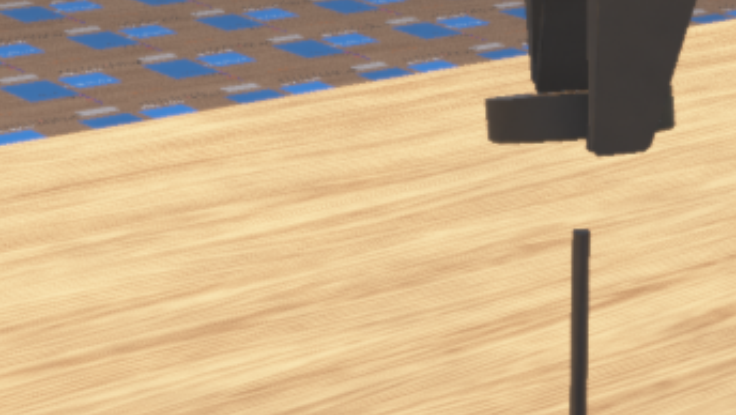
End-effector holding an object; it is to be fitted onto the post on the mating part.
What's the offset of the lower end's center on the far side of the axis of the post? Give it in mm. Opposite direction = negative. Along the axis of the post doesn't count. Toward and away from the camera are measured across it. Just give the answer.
7.4
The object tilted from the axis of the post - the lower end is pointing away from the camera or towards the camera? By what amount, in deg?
13° towards
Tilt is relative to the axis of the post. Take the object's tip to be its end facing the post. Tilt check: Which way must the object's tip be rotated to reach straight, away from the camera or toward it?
The tip must be rotated 13° away from the camera.
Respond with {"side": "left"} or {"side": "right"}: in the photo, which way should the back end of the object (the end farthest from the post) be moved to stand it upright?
{"side": "right"}
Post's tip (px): [581, 231]
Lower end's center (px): [582, 135]
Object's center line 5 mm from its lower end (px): [580, 112]
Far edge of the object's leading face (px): [584, 130]
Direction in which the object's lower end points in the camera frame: [0.07, 0.99, 0.11]
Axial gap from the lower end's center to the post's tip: 19.5 mm
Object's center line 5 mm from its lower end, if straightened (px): [582, 113]
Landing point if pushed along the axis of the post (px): [581, 220]
